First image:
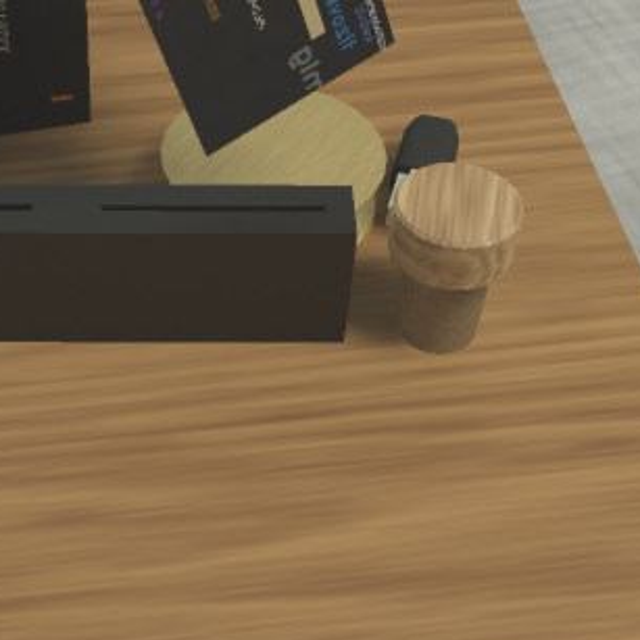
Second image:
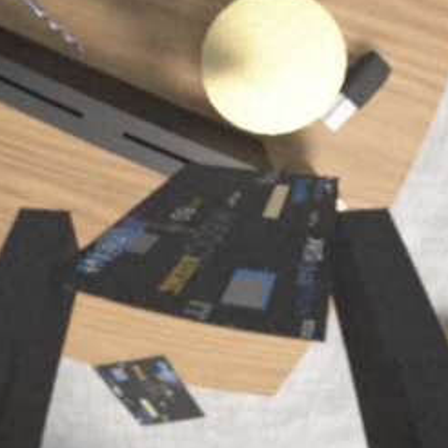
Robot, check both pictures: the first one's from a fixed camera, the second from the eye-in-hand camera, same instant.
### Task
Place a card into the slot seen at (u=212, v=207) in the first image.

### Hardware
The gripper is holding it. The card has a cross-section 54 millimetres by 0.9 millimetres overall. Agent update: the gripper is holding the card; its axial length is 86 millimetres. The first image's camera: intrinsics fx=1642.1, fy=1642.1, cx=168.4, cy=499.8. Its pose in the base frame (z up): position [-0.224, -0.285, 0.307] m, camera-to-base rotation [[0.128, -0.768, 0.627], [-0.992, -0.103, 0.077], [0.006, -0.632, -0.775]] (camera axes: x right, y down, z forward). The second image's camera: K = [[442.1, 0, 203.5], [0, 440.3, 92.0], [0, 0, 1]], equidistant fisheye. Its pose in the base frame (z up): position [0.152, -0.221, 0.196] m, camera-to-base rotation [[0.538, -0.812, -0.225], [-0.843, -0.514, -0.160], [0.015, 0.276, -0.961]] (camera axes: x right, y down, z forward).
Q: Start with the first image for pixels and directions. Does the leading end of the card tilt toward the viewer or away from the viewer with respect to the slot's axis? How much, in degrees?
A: away, 2 degrees
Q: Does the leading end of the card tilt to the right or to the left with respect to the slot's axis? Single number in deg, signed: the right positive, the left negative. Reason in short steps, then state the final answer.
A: Leading end at (300, 99)
20 mm back along its center line: (277, 34)
If it were straight, that would be at (306, 29)
The difference has a component of 29.0 px to the left
At about 4.26 px/mm, that's 29.0 / 4.26 = 6.8 mm
Its back end leans asin(6.8 / 20) = 20° that way, so its leading end points to the right
Answer: 20
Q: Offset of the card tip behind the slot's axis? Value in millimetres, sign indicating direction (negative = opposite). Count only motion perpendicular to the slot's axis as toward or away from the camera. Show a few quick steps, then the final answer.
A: The first image: leading end at (300, 99), slot at (212, 207)
The second image: leading end at (261, 171), slot at (188, 162)
Let g be the gap along the axis, d the offset away from the first image's camera, and s the offset to the right in the first image
s ≈ 20.0 mm
In the first image it looks 26.6 mm out along the axis: 0.76 g + 0.65 d - 0.02 s = 26.6
In the second image it looks 2.2 mm out along the axis: 0.42 g - 0.81 d + 0.4 s = 2.2
Solving: g = 20.4 mm, d = 17.7 mm
Answer: 17.7
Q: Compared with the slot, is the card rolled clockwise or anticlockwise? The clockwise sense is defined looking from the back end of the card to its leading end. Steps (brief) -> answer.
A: Across its leading end, its midline runs from (211, 153) to (389, 44)
Matched to the slot, that would run from (201, 127) to (403, 69)
So it's rolled about 25° anticlockwise
Answer: anticlockwise
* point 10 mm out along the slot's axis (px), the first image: (214, 175)
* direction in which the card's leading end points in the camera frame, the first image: [0.34, 0.58, 0.74]
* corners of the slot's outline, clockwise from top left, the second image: (124, 131), (251, 185), (248, 189), (122, 136)
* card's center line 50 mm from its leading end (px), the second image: (224, 232)
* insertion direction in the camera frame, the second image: [-0.01, -0.28, 0.96]
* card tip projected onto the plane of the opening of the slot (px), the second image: (254, 148)
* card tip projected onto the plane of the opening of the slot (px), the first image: (295, 165)
